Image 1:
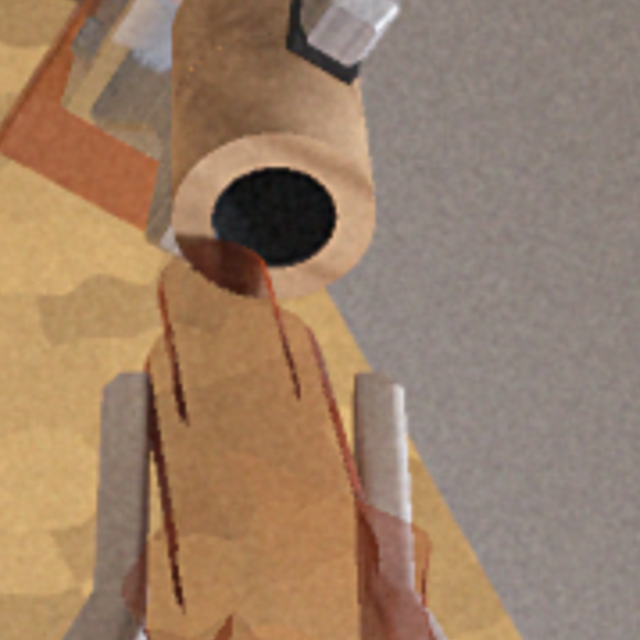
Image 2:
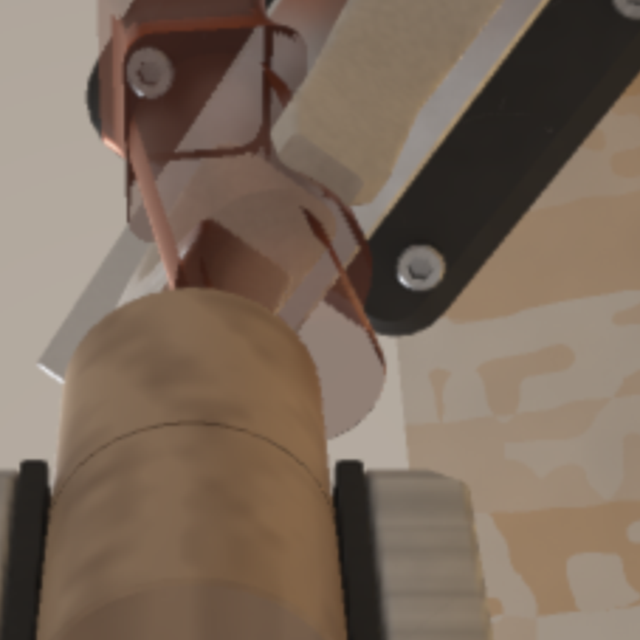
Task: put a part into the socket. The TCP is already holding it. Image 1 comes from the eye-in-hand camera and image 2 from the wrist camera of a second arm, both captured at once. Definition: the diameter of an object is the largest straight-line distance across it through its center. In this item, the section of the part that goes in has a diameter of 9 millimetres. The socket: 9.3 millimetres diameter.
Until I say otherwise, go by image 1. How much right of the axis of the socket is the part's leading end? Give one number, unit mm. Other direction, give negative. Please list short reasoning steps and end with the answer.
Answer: Leading end at (214, 287), socket at (274, 218)
Gap along the axis ≈ 0.8 mm
Pushed straight in, it lands at (213, 281)
Its miss has a component of 63.4 px left
Scale that way ≈ 12.75 px/mm
Offset = 63.4 / 12.75 = 5.0 mm
Answer: -5.0
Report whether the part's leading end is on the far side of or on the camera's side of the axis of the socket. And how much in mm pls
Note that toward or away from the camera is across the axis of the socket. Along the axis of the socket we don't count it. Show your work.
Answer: Image 1: leading end at (214, 287), socket at (274, 218)
Image 2: leading end at (315, 383), socket at (191, 402)
Let g be the gap along the axis, d the offset away from image 1's camera, and s the offset to the right in image 1
s ≈ -5.0 mm
In image 1 it looks 5.1 mm out along the axis: 0.58 g + 0.81 d + 0.02 s = 5.1
In image 2 it looks 1.2 mm out along the axis: 0.54 g - 0.47 d - 0.7 s = 1.2
Solving: g = 0.8 mm, d = 5.8 mm
Answer: far side, 5.8 mm
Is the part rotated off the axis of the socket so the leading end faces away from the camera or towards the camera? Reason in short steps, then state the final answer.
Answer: Leading end at (214, 287)
30 mm back along its center line: (263, 510)
If it were straight, that would be at (222, 555)
The difference has a component of 39.6 px towards the camera
At about 10.57 px/mm, that's 39.6 / 10.57 = 3.7 mm
Its rear end leans asin(3.7 / 30) = 7° that way, so its leading end points away from the camera
Answer: away
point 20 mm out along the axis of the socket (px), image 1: (285, 384)
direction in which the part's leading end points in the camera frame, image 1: [-0.12, -0.54, 0.83]
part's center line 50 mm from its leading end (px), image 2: (187, 70)
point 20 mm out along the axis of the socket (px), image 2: (191, 247)
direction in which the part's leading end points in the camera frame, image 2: [0.16, 0.61, -0.77]
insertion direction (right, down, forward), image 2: [0.00, 0.63, -0.78]
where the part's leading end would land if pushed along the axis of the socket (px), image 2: (316, 390)
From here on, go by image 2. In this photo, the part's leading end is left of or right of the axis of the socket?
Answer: right
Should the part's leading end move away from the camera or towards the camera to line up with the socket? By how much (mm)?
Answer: away, 0.4 mm
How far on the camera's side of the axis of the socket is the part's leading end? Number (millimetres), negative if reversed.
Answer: 0.4
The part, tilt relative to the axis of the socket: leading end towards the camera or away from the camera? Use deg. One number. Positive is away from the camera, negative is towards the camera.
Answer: 0
